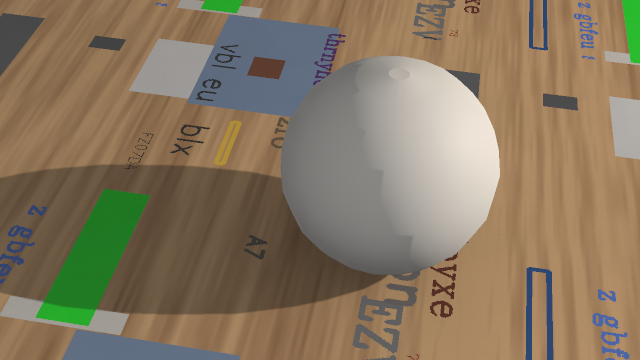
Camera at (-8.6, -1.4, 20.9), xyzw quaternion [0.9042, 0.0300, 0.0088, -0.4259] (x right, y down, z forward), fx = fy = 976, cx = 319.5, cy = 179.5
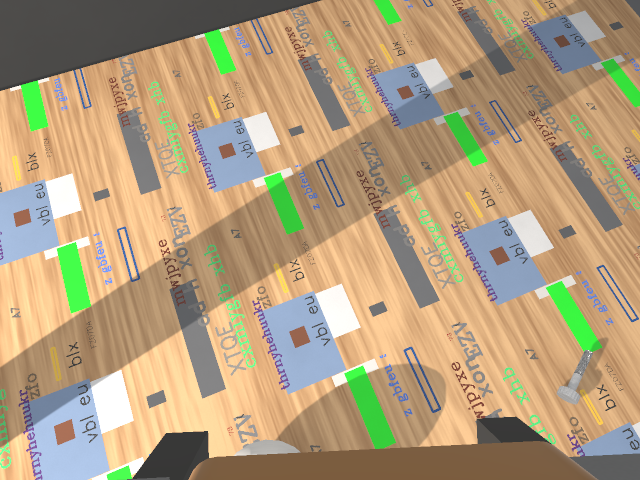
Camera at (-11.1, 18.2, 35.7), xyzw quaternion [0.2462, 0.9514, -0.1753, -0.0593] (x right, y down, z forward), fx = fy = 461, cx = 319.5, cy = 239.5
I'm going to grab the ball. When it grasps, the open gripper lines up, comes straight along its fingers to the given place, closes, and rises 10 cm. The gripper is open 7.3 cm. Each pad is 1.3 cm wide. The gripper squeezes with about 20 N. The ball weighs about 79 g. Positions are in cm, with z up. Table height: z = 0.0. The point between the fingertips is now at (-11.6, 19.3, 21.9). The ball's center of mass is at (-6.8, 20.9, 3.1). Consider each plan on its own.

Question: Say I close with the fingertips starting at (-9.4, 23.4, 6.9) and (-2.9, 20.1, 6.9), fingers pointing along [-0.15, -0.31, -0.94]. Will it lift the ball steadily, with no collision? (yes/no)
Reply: no

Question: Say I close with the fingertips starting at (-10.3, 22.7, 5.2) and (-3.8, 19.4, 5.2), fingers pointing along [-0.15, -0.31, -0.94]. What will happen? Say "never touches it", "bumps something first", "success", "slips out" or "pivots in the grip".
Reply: slips out

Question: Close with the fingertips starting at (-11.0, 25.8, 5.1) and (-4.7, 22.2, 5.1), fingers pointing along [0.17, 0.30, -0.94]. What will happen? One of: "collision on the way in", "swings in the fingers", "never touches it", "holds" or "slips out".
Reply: collision on the way in

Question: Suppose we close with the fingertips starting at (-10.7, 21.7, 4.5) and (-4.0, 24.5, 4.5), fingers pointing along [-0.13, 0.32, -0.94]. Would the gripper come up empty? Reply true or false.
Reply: true

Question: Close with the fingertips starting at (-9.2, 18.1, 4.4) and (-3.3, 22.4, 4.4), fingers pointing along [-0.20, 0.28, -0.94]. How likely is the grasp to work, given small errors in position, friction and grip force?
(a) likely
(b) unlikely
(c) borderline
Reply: c

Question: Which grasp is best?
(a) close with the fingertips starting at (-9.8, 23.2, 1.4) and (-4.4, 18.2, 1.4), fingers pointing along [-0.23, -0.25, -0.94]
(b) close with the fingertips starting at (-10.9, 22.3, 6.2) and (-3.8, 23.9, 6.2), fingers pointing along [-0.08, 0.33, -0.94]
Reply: (a)
